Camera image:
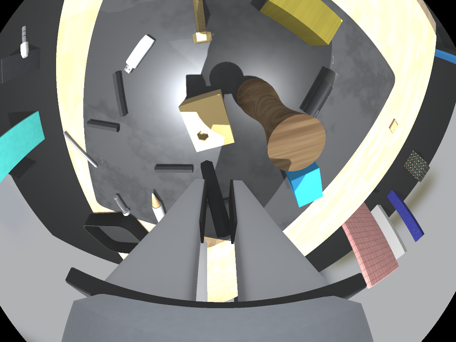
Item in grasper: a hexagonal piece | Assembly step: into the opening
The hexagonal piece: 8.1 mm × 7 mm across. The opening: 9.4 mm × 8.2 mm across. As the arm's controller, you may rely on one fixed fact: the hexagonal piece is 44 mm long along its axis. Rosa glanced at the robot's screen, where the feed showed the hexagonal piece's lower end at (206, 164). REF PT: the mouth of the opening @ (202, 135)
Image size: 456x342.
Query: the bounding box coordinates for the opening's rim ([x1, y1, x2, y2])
[197, 130, 208, 140]

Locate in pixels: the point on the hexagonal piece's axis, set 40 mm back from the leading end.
(222, 227)

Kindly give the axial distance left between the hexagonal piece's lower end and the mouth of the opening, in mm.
42.3 mm

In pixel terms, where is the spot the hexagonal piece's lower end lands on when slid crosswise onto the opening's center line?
(196, 166)

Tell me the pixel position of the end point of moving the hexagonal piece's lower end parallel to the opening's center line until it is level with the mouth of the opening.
(209, 134)

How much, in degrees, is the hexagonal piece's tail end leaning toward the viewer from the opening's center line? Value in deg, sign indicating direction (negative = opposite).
-9

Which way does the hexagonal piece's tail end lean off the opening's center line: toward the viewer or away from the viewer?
away

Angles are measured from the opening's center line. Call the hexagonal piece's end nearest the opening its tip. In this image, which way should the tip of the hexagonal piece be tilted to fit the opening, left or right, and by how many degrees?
Right, 15 degrees

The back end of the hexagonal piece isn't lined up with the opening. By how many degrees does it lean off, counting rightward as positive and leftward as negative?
+15°

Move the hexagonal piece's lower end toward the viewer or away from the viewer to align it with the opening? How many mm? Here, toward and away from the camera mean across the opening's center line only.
away, 2.0 mm

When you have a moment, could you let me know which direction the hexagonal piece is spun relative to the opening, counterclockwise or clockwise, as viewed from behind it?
Clockwise
